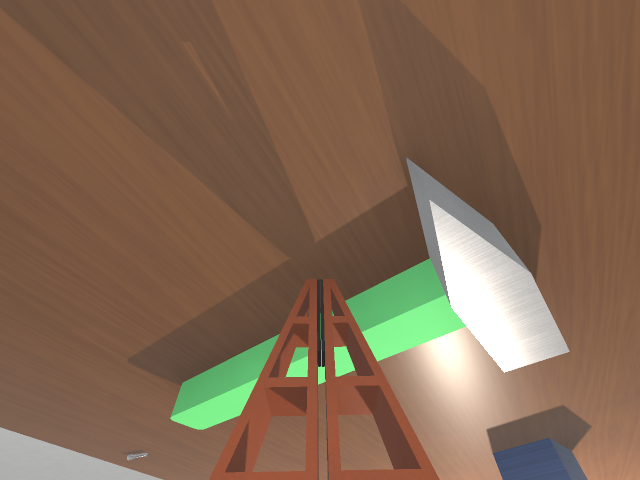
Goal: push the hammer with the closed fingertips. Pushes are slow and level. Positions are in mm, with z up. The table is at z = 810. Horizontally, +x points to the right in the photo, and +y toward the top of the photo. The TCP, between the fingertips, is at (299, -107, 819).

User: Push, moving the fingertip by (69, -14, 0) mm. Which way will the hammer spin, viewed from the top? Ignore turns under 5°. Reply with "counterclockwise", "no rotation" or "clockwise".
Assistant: counterclockwise

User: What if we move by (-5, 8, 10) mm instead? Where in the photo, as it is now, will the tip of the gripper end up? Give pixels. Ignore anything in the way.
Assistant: (307, 292)

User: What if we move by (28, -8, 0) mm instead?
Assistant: (379, 299)

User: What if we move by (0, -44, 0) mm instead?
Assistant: (320, 344)
